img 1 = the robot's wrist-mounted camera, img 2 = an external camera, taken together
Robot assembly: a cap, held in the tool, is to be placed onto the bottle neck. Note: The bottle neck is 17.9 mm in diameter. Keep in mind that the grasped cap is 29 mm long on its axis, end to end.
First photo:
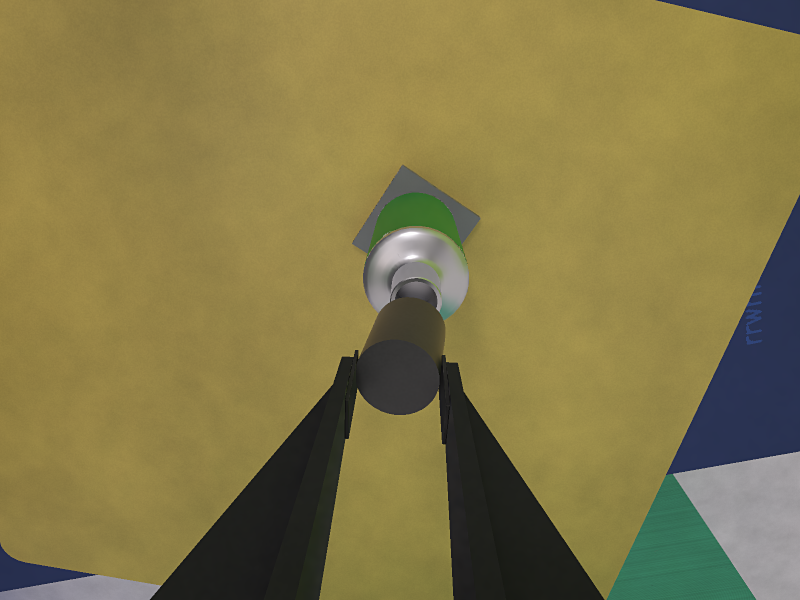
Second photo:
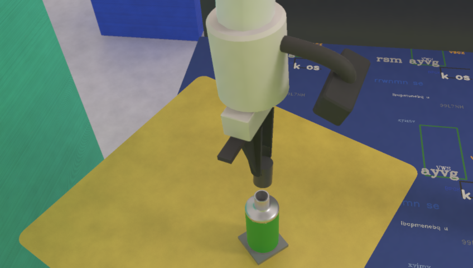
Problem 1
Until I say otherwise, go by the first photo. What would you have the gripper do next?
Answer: Tilt the cap's tail end 6 degrees right, pivoting on its leading end. Move the cap 2 mm right and 1 mm away from the camera. Then push it straight on.
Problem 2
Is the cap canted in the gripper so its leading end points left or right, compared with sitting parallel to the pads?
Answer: right
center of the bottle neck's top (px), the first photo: [416, 301]
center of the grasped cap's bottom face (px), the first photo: [410, 330]
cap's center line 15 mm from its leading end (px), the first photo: [403, 352]
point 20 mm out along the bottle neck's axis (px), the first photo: [416, 325]
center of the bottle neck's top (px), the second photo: [261, 195]
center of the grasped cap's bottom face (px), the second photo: [262, 181]
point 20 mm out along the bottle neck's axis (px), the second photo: [261, 185]
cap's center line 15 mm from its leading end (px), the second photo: [262, 171]
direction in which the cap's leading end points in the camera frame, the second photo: [0.01, 0.75, 0.66]
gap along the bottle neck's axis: 25 mm
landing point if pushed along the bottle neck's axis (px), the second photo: [262, 194]
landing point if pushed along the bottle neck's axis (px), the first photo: [410, 299]
